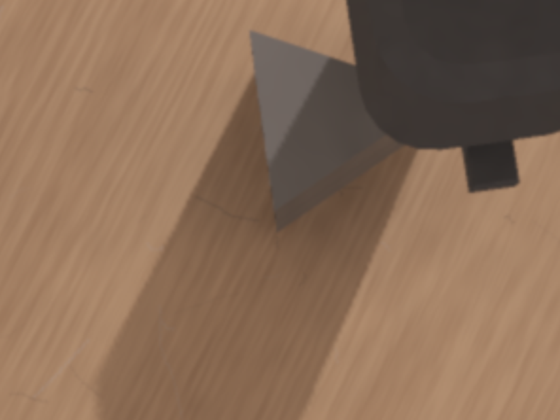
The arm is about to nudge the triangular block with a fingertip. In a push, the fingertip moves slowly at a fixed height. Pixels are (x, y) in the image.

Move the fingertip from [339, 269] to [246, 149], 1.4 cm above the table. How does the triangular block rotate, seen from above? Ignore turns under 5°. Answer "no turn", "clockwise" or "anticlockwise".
clockwise
